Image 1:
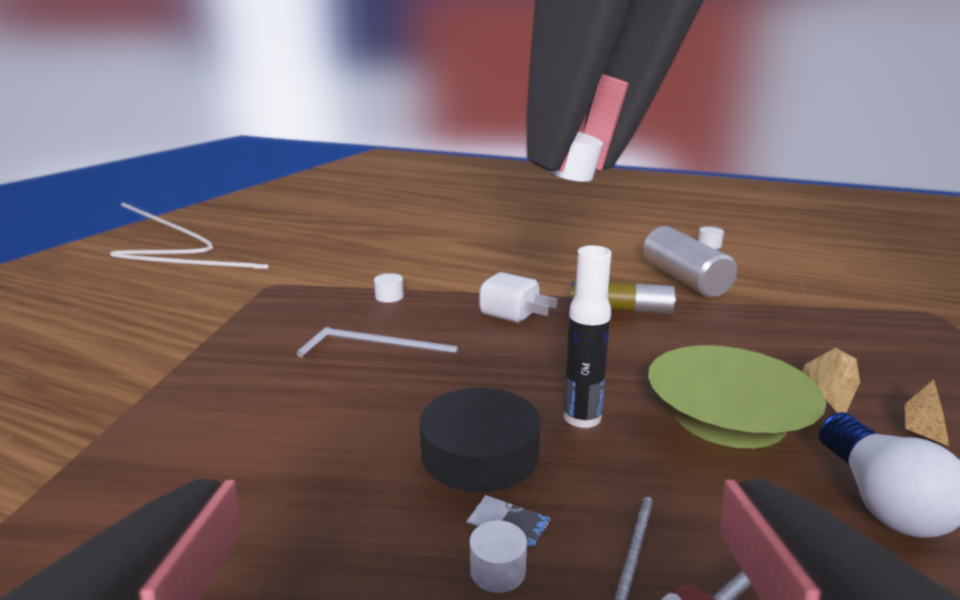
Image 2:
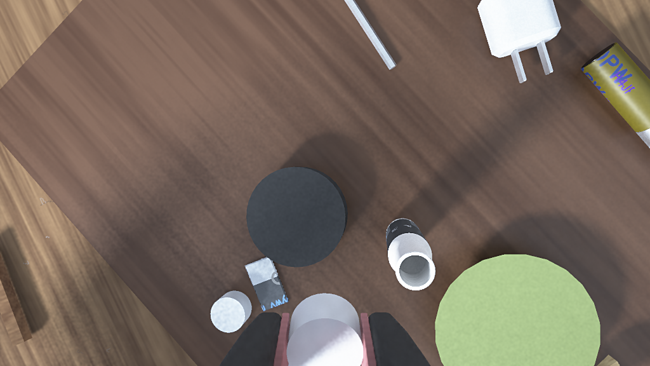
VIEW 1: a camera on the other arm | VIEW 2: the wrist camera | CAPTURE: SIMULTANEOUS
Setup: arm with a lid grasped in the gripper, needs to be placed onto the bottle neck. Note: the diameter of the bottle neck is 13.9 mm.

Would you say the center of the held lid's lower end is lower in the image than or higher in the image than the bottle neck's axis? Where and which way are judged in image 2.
Lower
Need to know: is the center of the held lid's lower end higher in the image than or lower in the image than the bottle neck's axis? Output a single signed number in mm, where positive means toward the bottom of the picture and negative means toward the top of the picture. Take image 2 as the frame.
7
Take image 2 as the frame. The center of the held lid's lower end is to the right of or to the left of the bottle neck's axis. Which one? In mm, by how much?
Left, 28 mm
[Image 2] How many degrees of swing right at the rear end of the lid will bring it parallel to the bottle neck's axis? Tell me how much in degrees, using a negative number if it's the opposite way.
-7
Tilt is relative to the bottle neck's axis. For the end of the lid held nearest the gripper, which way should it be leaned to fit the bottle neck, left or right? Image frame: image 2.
left
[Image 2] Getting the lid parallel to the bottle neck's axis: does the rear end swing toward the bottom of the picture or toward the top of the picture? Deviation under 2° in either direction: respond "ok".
Up
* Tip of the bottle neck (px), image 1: [594, 251]
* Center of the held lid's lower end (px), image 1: [567, 172]
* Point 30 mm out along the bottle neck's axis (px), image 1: [599, 181]
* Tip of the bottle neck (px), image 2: [415, 271]
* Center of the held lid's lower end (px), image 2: [324, 324]
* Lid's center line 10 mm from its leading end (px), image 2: [324, 345]
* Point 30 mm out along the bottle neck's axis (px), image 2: [423, 295]
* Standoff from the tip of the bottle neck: 39 mm
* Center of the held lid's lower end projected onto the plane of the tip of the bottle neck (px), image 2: [337, 287]
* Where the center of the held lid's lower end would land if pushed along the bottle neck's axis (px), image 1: [561, 270]
